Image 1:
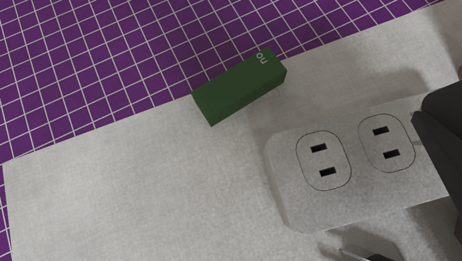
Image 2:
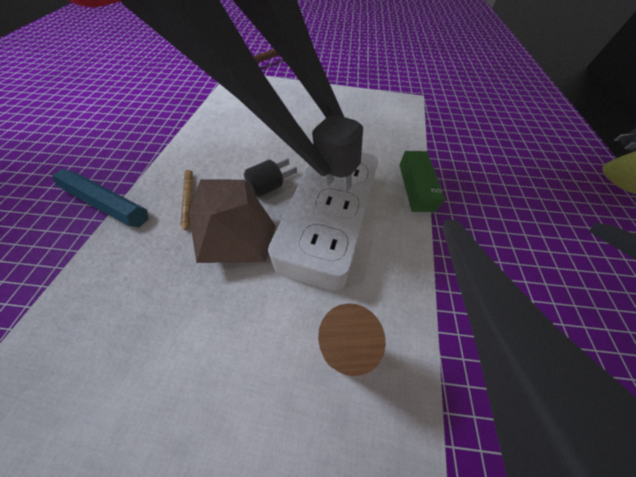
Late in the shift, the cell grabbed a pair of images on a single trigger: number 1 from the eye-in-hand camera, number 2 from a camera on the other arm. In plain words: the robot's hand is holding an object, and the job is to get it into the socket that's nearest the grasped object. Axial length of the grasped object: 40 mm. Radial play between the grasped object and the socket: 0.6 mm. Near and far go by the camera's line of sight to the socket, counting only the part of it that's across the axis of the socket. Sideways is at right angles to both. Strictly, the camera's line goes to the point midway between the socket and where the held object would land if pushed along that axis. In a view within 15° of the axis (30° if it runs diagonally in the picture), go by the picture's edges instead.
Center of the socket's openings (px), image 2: (337,202)
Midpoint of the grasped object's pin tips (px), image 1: (417,129)
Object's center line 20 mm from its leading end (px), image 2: (338,159)
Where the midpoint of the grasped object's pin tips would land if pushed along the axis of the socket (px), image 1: (392,140)
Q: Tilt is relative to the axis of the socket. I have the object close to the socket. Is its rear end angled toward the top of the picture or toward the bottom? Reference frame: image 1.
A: Bottom
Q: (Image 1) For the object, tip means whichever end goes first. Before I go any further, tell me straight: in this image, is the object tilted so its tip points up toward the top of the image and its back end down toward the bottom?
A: Yes
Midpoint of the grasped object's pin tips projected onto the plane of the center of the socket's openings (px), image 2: (336,206)
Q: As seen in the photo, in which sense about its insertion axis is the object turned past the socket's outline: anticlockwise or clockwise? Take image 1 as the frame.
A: clockwise
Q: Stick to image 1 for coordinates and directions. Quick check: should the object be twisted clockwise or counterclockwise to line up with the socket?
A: counterclockwise
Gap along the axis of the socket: 2.0 cm
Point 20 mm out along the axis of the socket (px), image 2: (340,182)
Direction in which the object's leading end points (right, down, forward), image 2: [0.10, 0.55, 0.83]
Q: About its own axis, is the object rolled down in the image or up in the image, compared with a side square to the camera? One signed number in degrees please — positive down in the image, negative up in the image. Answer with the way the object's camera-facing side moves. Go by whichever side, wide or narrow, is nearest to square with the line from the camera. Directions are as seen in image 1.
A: -16
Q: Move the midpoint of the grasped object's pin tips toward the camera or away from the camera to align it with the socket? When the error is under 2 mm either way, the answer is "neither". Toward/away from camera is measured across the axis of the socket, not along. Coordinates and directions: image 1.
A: Toward
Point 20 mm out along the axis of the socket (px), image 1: (410,131)
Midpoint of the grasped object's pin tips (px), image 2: (339,186)
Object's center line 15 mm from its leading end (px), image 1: (444,122)
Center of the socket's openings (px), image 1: (386,142)
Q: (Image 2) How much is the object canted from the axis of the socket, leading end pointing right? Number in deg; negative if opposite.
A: 7
